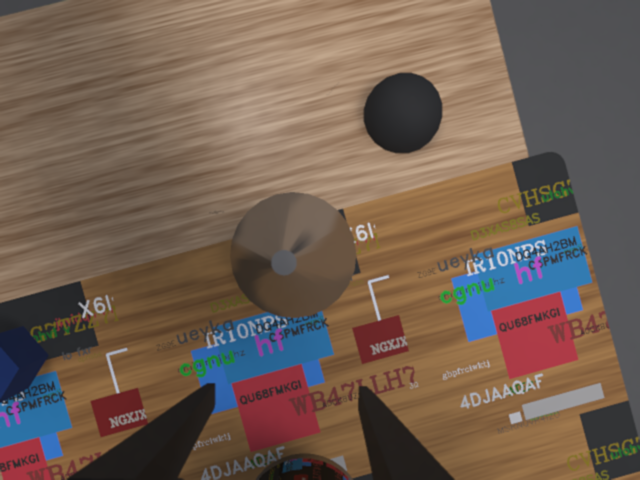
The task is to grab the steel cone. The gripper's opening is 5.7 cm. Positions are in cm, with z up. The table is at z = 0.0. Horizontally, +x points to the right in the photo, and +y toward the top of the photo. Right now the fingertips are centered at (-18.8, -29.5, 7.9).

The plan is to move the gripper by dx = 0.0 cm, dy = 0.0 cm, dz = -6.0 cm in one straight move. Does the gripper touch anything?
No.

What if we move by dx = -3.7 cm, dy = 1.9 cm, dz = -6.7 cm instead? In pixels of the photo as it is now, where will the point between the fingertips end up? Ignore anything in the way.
(233, 311)

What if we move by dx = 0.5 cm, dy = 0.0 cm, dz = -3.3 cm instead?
(302, 365)

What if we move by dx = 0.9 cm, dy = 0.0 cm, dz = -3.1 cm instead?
(310, 366)

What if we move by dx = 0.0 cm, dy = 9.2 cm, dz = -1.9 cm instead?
(290, 173)
